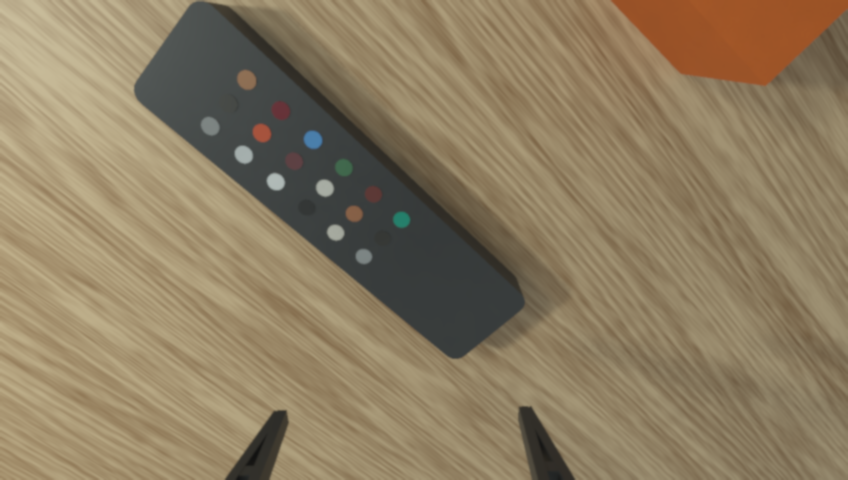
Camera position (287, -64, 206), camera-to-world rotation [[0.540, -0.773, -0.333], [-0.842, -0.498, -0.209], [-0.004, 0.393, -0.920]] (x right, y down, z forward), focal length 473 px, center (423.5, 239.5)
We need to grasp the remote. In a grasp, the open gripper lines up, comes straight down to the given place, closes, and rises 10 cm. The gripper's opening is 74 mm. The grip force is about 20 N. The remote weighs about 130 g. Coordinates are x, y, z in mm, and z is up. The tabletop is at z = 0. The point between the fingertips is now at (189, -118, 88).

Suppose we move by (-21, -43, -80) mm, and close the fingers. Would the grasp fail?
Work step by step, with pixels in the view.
Open fingertips: (387, 362) and (533, 360)
Their height above the table: 9 mm
Way in: clear.
Between the pads: nothing. They close 7 mm to the side of it.
Answer: Yes.

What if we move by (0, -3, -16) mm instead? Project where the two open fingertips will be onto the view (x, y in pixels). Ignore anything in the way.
(308, 385) and (517, 381)

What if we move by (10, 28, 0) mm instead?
(218, 354) and (463, 350)
